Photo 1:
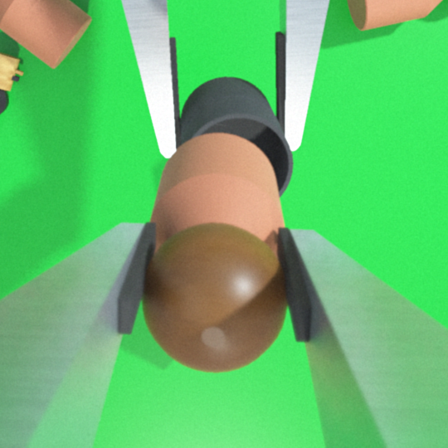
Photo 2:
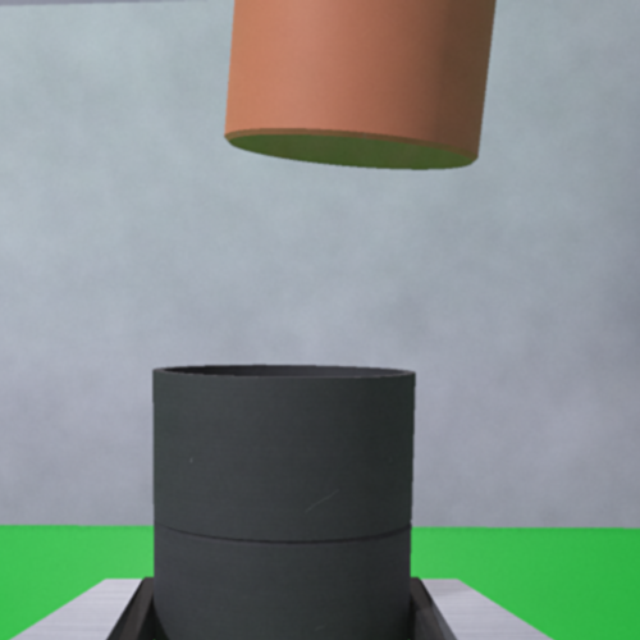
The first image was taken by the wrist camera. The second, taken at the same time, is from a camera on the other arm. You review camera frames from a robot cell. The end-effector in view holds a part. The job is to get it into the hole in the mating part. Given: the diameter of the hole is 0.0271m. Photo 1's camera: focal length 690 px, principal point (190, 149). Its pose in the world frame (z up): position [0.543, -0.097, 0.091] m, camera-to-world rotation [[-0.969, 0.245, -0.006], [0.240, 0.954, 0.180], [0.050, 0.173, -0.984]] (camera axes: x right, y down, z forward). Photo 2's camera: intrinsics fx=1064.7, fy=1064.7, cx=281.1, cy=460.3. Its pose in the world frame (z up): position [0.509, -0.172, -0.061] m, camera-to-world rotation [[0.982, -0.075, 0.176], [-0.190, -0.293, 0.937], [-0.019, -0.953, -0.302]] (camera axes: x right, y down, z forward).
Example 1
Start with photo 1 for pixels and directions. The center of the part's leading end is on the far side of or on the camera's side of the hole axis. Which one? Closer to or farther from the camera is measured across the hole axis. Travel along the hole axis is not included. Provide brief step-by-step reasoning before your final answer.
Photo 1: leading end at (218, 187), hole at (238, 166)
Photo 2: leading end at (349, 153), hole at (284, 370)
Let g be the gap along the axis, d the offset away from photo 1's camera, and s the offset to the right in photo 1
s ≈ -5.9 mm
In photo 1 it looks 3.6 mm out along the axis: 0.38 g + 0.93 d + 0.04 s = 3.6
In photo 2 it looks 22.9 mm out along the axis: 1.0 g + 0.05 d - 0.01 s = 22.9
Solving: g = 23.1 mm, d = -5.3 mm
=> Camera's side
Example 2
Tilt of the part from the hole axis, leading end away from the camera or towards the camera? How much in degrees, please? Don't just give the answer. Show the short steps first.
Leading end at (218, 187)
50 mm back along its center line: (214, 299)
If it were straight, that would be at (238, 308)
The difference has a component of 12.9 px towards the camera
At about 5.29 px/mm, that's 12.9 / 5.29 = 2.4 mm
Its rear end leans asin(2.4 / 50) = 3° that way, so its leading end points away from the camera
=> 3° away
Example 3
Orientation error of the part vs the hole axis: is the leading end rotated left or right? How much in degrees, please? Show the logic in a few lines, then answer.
Leading end at (218, 187)
50 mm back along its center line: (214, 299)
If it were straight, that would be at (238, 308)
The difference has a component of 21.6 px left
At about 6.12 px/mm, that's 21.6 / 6.12 = 3.5 mm
Its rear end leans asin(3.5 / 50) = 4° that way, so its leading end points right
=> 4° right
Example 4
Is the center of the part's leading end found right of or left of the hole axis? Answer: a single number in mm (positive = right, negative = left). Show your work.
Leading end at (218, 187), hole at (238, 166)
Gap along the axis ≈ 23.2 mm
Pushed straight in, it lands at (212, 153)
Its miss has a component of 22.4 px left
Scale that way ≈ 3.79 px/mm
Offset = 22.4 / 3.79 = 5.9 mm
=> -5.9
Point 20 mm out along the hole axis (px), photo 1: (245, 197)
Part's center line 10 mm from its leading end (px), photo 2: (359, 54)
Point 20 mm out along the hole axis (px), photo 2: (285, 188)
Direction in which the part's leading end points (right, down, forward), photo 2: [-0.09, 0.98, 0.17]
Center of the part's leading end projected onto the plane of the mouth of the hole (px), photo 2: (345, 372)
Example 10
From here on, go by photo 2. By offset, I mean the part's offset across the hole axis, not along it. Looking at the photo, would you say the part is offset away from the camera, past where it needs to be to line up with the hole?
No
